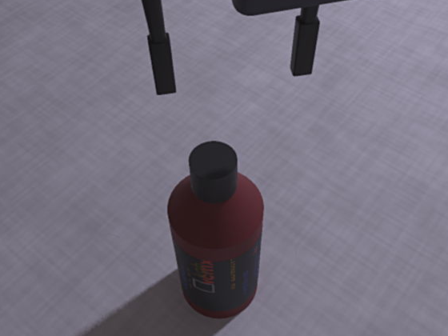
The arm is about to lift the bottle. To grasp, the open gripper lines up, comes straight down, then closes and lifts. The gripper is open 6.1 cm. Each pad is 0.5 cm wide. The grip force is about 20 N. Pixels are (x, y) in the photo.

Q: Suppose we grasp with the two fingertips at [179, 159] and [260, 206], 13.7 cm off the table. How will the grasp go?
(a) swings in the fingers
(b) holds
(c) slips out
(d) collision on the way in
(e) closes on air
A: b
